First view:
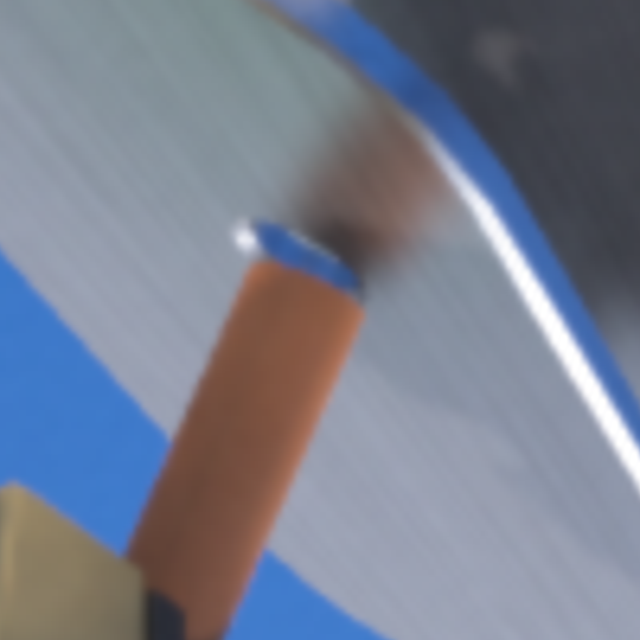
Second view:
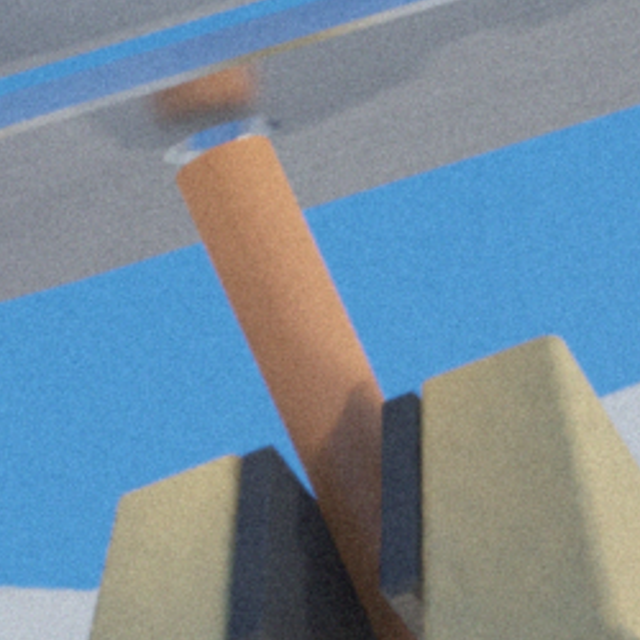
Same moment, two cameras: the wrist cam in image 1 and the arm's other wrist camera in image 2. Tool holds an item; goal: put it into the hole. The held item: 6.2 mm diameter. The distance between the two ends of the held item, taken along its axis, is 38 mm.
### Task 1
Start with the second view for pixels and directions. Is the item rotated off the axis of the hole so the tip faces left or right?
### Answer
left
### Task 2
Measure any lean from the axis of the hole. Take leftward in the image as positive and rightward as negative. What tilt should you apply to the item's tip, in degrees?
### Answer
-5°
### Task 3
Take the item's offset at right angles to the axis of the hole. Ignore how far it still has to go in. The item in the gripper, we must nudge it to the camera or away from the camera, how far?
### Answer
Away from the camera, 2 mm.
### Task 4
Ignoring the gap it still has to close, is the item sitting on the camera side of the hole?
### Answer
Yes
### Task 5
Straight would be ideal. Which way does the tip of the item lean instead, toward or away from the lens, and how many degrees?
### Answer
Away from the lens, 4°
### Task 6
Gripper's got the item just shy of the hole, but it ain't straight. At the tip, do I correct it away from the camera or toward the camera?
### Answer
Toward
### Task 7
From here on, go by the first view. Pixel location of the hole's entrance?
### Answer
[300, 264]
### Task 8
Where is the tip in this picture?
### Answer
[306, 293]
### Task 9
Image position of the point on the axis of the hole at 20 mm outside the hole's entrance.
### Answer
[102, 610]
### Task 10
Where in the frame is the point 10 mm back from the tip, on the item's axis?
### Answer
[225, 477]
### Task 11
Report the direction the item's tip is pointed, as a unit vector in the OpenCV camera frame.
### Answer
[0.39, -0.91, 0.11]
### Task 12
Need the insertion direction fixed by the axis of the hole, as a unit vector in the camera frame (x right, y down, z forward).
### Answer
[0.48, -0.86, 0.14]
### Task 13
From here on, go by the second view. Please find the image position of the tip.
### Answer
[222, 160]
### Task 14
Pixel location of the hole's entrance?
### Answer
[222, 140]
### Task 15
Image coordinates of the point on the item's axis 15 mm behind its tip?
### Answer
[321, 385]
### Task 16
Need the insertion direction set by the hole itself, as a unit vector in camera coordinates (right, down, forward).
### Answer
[-0.32, -0.95, 0.03]
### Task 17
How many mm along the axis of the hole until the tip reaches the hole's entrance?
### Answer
2 mm
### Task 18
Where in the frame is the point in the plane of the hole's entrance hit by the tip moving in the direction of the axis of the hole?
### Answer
[214, 136]
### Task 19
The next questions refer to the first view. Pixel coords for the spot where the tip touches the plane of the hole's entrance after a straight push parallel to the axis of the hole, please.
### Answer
[321, 266]
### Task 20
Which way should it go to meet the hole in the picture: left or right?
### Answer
Left
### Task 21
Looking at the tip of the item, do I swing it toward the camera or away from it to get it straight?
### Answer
Away
